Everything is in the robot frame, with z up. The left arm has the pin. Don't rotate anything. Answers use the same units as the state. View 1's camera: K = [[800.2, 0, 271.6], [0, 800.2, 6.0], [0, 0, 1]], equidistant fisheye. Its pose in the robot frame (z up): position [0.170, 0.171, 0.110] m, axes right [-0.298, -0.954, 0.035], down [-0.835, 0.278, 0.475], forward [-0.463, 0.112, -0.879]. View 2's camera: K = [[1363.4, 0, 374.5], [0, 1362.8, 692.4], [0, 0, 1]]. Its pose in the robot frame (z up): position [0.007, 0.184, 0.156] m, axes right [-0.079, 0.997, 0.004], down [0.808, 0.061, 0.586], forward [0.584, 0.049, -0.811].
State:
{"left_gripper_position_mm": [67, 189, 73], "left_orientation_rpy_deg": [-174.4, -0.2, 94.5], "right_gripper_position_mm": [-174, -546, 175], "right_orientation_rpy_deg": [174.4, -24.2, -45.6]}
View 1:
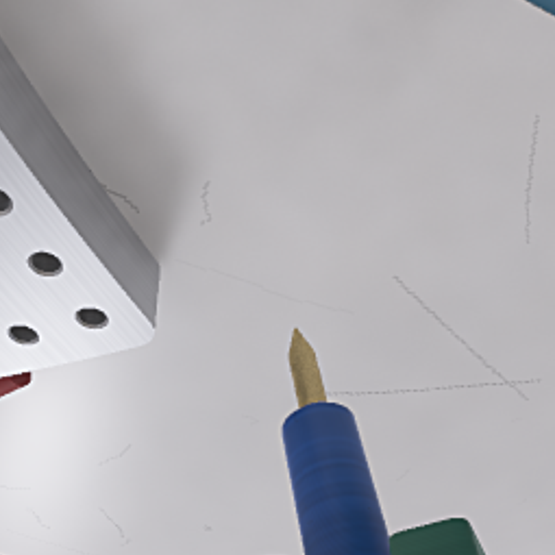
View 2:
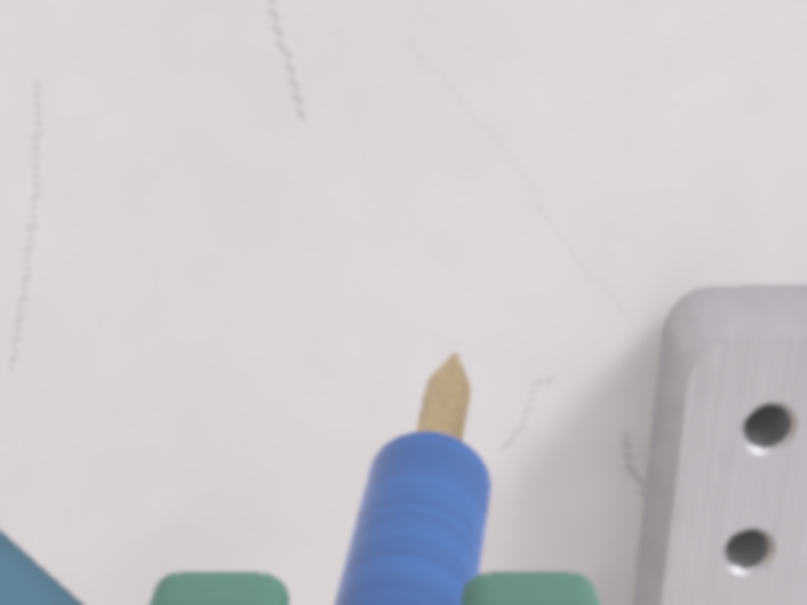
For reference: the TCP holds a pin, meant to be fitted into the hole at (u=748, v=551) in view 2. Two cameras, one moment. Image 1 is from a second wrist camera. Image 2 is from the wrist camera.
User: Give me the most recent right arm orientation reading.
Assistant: [174.4, -24.2, -45.6]
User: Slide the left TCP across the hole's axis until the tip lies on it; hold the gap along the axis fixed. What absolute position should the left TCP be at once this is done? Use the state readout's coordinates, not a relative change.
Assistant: [91, 227, 73]
